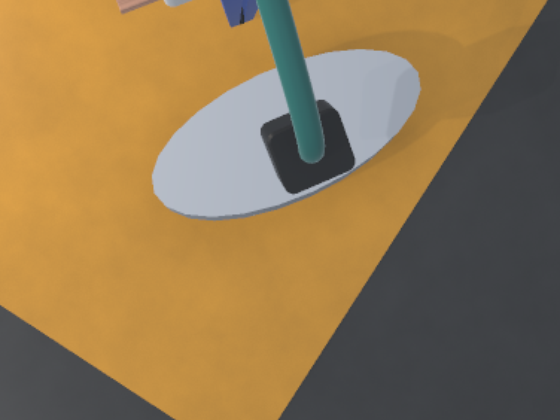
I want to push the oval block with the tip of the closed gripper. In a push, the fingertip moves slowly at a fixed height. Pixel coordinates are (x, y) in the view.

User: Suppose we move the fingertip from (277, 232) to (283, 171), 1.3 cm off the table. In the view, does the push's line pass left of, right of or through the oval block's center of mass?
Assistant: Through it

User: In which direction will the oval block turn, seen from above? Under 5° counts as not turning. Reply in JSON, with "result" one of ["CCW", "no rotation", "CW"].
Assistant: {"result": "no rotation"}
